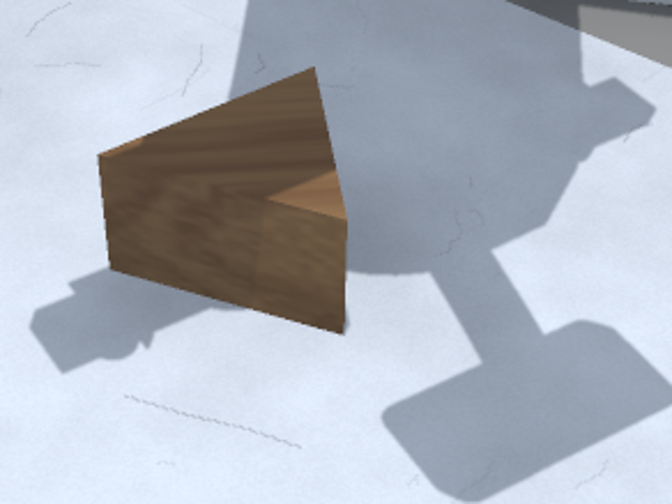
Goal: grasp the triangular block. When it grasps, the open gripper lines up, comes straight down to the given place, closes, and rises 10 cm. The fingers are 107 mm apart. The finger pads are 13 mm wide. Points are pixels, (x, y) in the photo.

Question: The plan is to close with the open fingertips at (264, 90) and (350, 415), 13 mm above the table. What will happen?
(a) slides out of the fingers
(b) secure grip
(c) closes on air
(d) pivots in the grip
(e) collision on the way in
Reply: b
